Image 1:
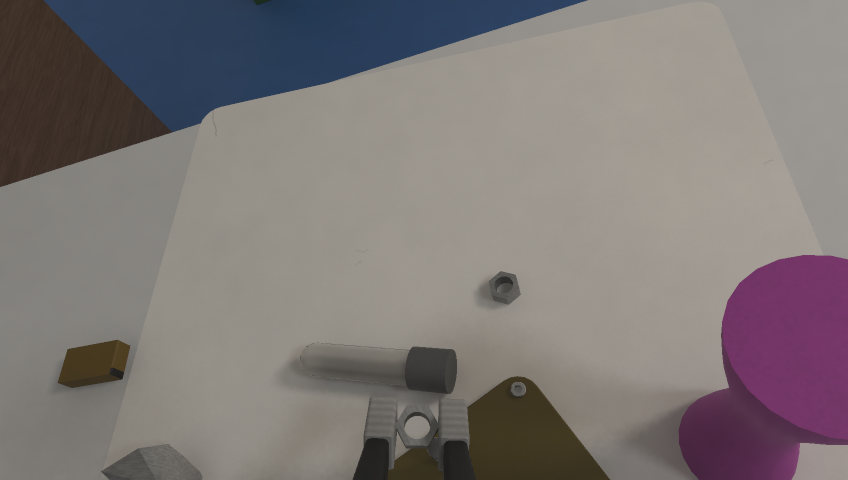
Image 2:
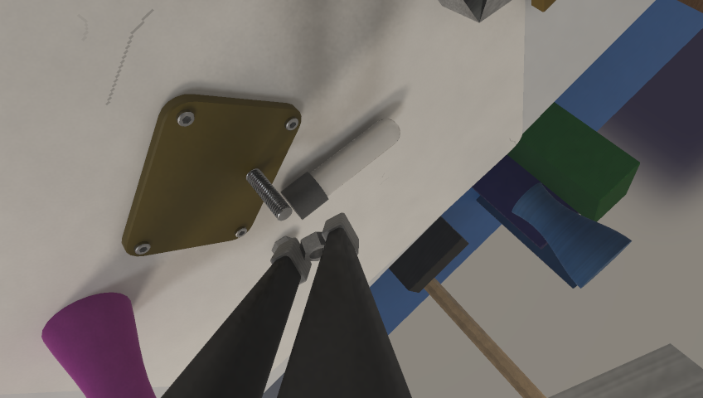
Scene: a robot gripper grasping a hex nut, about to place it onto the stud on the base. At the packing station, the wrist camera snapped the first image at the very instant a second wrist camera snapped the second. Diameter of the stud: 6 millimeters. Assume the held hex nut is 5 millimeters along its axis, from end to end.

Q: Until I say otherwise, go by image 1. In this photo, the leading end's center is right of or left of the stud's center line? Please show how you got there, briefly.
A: Leading end at [417, 428], stud at [437, 447]
Gap along the axis ≈ 12.8 mm
Pushed straight on, it lands at [430, 439]
Its miss has a component of 6.7 px left
Scale that way ≈ 3.53 px/mm
Offset = 6.7 / 3.53 = 1.9 mm
Answer: left
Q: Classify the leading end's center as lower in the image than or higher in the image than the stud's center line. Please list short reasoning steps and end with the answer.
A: Leading end at [417, 428], stud at [437, 447]
Gap along the axis ≈ 12.8 mm
Pushed straight on, it lands at [430, 439]
Its miss has a component of 8.7 px up in the image
Scale that way ≈ 3.8 px/mm
Offset = 8.7 / 3.8 = 2.3 mm
Answer: higher
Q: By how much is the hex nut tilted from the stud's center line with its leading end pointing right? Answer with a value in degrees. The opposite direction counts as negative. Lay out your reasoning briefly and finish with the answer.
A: Leading end at [417, 428]
10 mm back along its center line: [416, 421]
If it were straight, that would be at [405, 419]
The difference has a component of 11.0 px right
At about 3.97 px/mm, that's 11.0 / 3.97 = 2.8 mm
Its back end leans asin(2.8 / 10) = 16° that way, so its leading end points left
Answer: -16
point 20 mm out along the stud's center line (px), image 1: [416, 431]
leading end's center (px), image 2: [314, 239]
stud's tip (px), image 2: [285, 214]
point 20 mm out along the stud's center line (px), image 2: [319, 258]
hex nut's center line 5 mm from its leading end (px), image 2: [319, 253]
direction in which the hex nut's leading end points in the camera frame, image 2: [-0.36, -0.80, 0.47]
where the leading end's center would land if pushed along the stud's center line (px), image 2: [292, 212]
